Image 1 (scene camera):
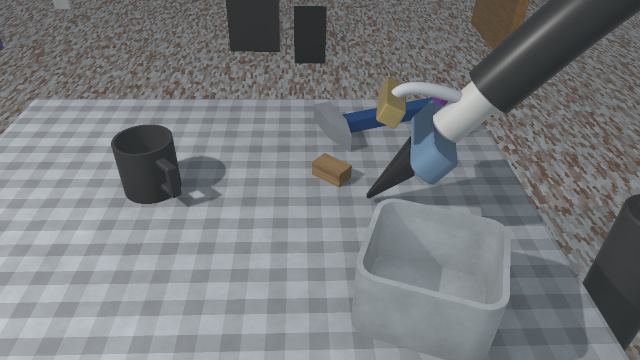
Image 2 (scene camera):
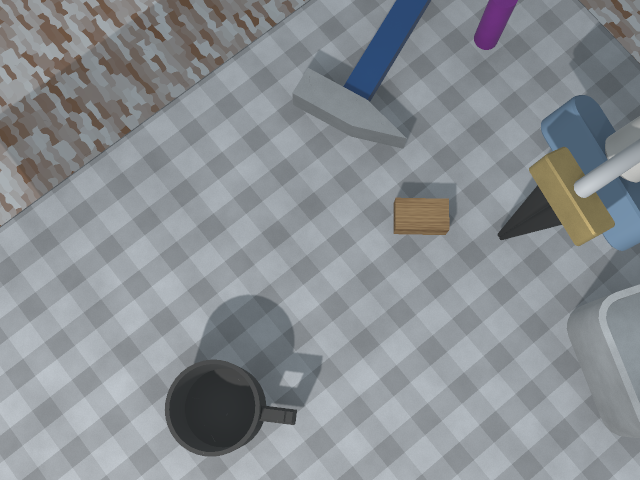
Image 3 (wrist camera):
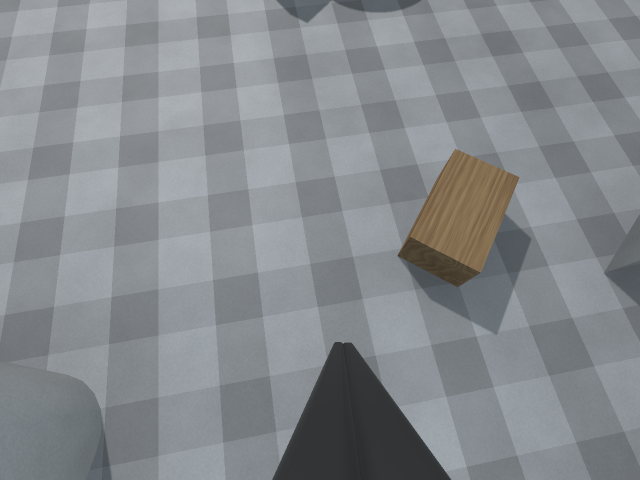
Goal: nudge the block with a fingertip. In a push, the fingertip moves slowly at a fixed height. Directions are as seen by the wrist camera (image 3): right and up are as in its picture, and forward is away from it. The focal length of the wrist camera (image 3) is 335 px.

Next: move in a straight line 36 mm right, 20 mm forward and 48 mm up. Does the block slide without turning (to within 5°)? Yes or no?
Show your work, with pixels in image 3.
The push goes from (342, 346) to (421, 220).
In image 3, it goes mostly up.
The center of mass is at (456, 217).
The push's line passes left of the center of mass.
Pushing up, left of the center of mass, turns it clockwise.
Answer: No
